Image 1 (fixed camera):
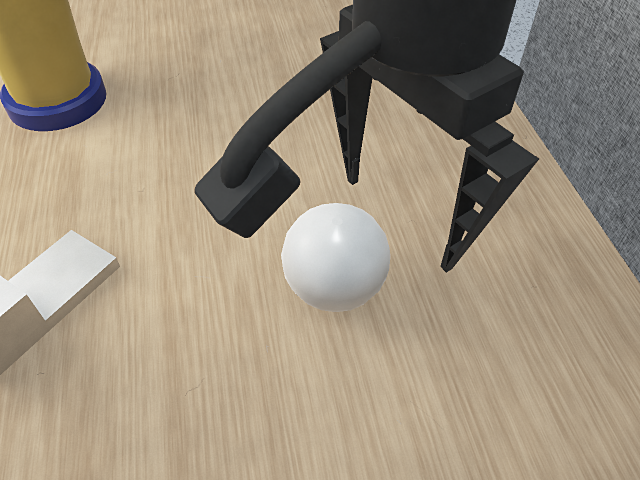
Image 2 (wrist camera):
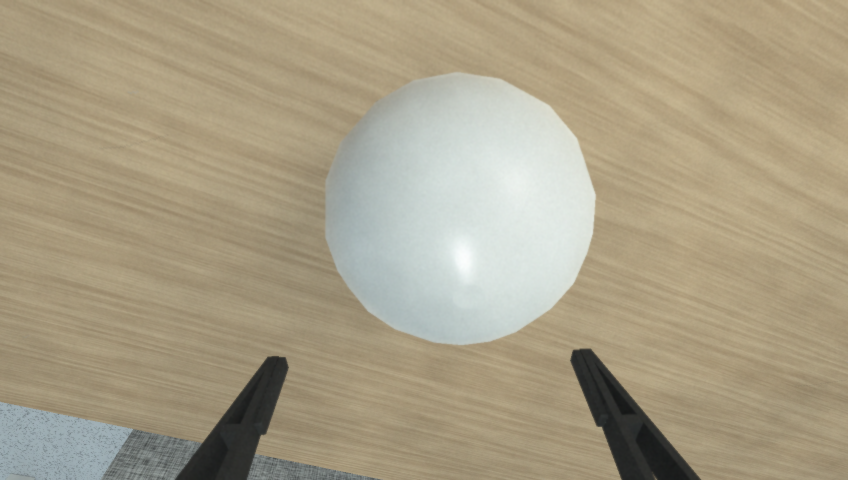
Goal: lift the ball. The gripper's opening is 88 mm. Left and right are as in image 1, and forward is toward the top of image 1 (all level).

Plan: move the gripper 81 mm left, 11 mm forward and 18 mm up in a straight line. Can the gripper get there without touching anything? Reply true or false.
false
